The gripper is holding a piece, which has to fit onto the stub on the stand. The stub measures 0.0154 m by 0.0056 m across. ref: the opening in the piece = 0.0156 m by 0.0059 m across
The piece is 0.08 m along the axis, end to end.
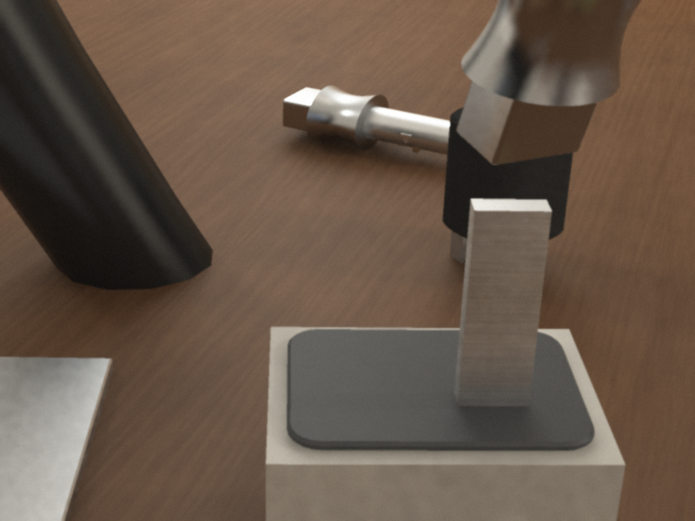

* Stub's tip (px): (511, 205)
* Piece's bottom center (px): (517, 141)
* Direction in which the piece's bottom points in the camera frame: [-0.22, 0.79, 0.58]
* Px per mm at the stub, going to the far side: 2.0
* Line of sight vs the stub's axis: 67 degrees
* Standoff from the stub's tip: 13.5 mm
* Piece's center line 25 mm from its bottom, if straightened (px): (530, 14)
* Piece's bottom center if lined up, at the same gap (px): (517, 141)
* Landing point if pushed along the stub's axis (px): (511, 204)
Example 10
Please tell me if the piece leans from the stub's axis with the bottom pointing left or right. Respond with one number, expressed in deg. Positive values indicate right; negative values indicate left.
-12
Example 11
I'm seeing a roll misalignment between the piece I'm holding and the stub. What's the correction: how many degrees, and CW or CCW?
31° CW
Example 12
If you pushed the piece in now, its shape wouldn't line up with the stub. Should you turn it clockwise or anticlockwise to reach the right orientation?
Turn it clockwise.
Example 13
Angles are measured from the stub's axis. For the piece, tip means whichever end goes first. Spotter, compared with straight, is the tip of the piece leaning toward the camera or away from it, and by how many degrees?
Away from the camera, 8°
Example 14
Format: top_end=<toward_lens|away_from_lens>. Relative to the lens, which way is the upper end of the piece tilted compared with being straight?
top_end=toward_lens
